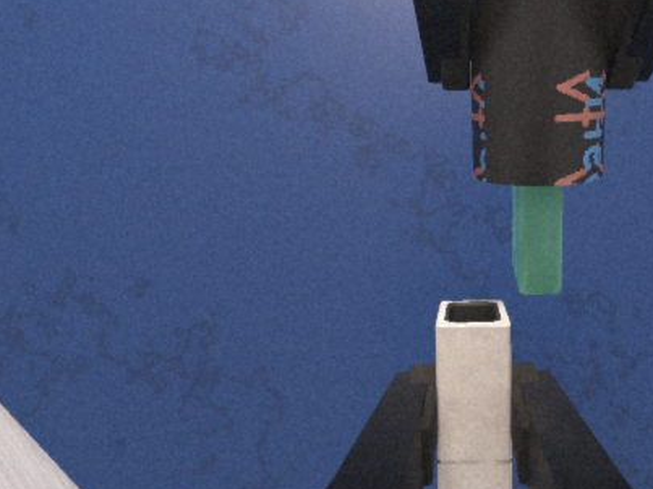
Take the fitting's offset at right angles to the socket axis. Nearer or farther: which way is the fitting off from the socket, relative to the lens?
Farther
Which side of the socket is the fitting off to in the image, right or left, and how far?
Right, 13.2 mm
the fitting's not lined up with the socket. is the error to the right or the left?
to the right
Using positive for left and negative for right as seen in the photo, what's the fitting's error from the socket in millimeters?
-13.2 mm
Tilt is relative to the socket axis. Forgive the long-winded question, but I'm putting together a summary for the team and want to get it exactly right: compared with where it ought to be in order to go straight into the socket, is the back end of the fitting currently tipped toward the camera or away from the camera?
Toward
